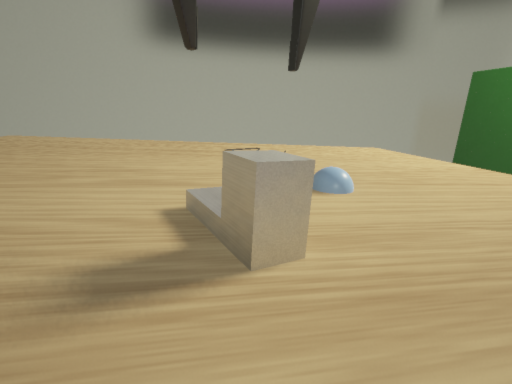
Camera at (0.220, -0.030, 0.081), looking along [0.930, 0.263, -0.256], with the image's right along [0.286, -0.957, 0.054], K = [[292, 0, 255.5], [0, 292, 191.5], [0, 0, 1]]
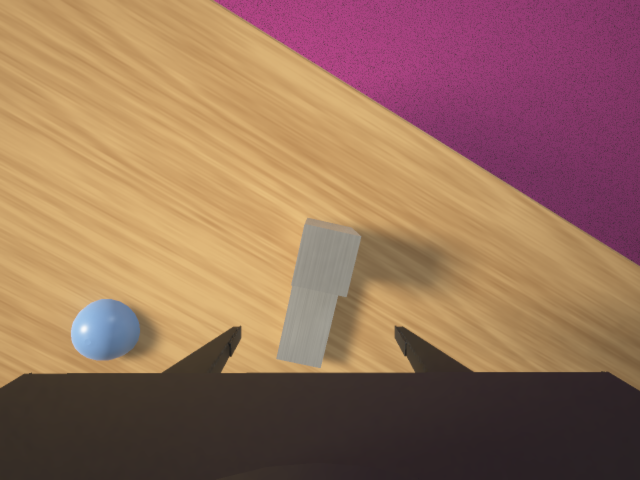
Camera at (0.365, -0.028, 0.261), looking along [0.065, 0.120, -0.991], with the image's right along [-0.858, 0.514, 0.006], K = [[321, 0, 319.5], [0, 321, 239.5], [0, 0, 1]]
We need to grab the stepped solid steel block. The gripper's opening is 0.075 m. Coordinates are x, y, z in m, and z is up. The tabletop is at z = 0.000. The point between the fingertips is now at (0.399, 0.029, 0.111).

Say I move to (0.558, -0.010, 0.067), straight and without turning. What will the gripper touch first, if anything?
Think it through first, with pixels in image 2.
Path of the gripper's tip: (318, 331) to (75, 375)
Height above the table: 0.111 m to 0.067 m
Nothing is in the way.
Answer: Nothing
